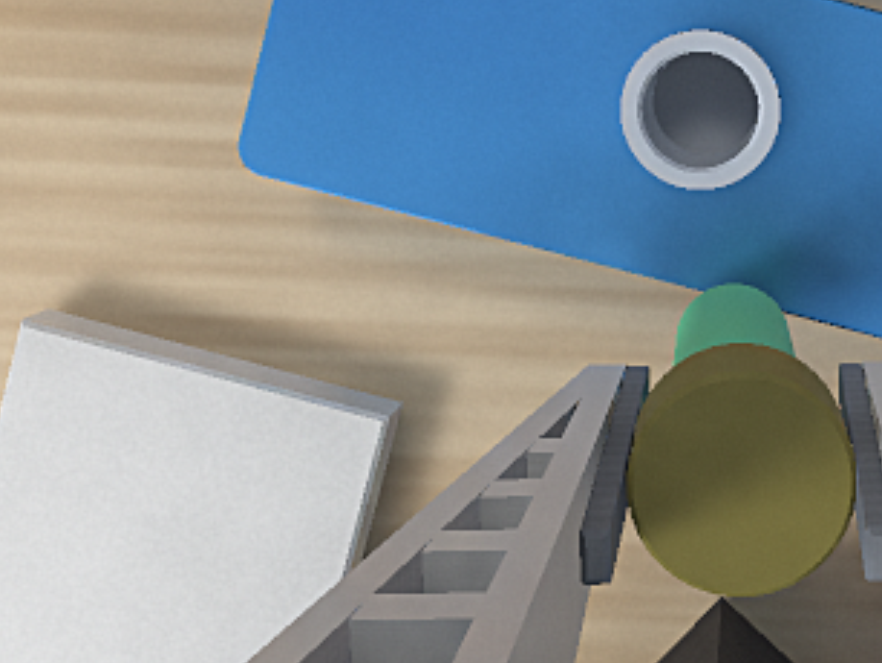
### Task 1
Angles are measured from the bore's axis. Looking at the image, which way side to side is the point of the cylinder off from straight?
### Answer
Left

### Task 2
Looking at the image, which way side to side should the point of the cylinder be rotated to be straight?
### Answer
Right

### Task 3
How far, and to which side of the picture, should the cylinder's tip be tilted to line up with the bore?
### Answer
2° to the right

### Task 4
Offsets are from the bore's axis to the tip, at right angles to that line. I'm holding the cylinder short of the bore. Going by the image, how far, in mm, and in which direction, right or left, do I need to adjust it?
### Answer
3.6 mm, left

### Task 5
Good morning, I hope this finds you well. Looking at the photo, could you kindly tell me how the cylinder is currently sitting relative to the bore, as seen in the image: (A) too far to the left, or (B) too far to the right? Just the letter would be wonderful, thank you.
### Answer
B

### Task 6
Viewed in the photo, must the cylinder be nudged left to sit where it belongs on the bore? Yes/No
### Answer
Yes

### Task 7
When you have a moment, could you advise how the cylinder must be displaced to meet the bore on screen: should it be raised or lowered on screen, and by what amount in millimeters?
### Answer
Raised, 25.8 mm
